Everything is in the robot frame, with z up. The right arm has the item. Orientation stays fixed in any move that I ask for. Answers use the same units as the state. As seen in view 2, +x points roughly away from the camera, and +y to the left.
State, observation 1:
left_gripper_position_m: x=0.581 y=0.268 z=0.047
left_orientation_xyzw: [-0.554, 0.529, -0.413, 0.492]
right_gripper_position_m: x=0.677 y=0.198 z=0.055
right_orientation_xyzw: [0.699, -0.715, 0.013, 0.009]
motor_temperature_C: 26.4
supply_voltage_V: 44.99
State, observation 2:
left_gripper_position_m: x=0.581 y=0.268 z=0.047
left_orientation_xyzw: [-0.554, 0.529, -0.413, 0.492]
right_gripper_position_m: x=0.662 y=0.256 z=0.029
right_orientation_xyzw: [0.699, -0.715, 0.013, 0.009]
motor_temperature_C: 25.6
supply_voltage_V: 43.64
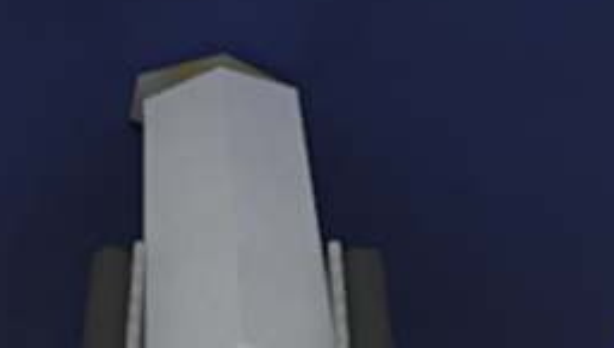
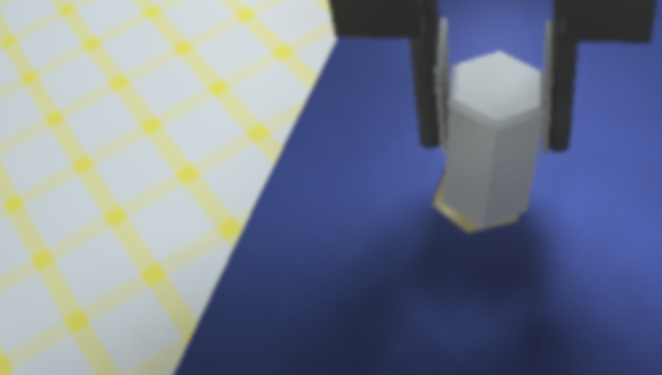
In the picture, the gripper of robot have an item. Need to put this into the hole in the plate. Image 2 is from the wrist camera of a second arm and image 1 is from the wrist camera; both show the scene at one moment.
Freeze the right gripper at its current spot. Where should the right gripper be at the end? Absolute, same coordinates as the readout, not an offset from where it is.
x=0.662 y=0.256 z=0.029
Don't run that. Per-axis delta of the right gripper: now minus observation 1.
x=-0.015 y=0.058 z=-0.026
